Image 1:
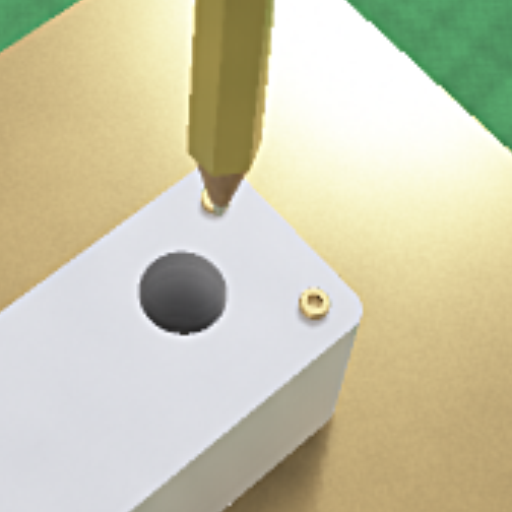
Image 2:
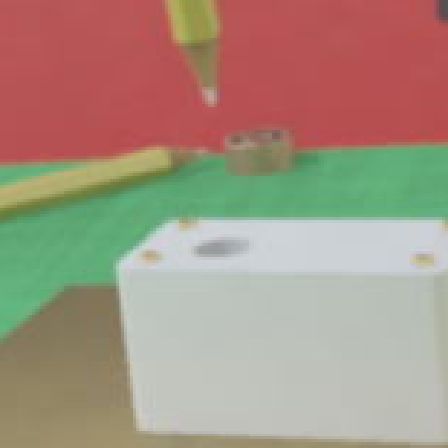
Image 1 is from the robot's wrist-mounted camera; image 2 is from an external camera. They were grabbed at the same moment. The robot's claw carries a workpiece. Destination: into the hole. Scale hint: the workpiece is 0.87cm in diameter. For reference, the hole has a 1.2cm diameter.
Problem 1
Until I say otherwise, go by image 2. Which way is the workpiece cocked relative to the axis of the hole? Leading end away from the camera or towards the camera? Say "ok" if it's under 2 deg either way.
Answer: Away

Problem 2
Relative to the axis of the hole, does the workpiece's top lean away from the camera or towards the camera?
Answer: Towards

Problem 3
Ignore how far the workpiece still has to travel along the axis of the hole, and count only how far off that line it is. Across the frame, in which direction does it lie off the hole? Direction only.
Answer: right

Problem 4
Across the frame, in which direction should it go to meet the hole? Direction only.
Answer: left

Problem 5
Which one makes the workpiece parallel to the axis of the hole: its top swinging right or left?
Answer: Right

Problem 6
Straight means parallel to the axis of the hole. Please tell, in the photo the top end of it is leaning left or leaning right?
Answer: left

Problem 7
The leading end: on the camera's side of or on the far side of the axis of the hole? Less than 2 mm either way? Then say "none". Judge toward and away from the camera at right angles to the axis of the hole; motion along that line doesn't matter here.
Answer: Far side

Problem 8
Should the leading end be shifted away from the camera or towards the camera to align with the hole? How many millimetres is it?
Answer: Towards, 4.2 mm
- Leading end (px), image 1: [219, 213]
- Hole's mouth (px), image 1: [182, 292]
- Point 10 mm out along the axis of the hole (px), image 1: [185, 258]
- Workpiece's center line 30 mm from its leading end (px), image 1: [231, 56]
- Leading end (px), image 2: [211, 104]
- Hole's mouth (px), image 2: [223, 247]
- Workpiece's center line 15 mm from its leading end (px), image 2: [195, 29]
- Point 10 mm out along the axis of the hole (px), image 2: [217, 198]
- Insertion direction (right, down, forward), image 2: [0.11, 0.95, 0.30]
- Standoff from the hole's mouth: 27.5 mm
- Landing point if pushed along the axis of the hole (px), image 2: [226, 241]
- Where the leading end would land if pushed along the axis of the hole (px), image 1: [207, 311]

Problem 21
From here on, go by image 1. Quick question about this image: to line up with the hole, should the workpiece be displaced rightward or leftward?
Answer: It should be displaced leftward.

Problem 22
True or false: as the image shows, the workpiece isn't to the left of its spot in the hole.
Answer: True
